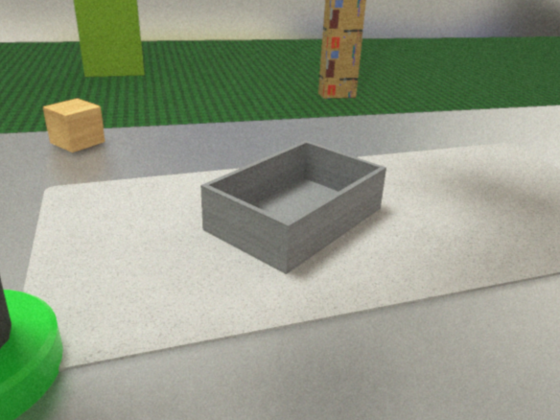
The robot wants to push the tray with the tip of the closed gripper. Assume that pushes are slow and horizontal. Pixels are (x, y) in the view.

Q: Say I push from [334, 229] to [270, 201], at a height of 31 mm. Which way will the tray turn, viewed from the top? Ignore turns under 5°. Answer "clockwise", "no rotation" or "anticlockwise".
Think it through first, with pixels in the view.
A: In the view, it goes mostly left.
The center of mass is at [297, 203]. Projected to the push's height, it's at [298, 185].
The push's line passes below the center of mass.
Pushing left, below the center of mass, turns it clockwise.
Answer: clockwise
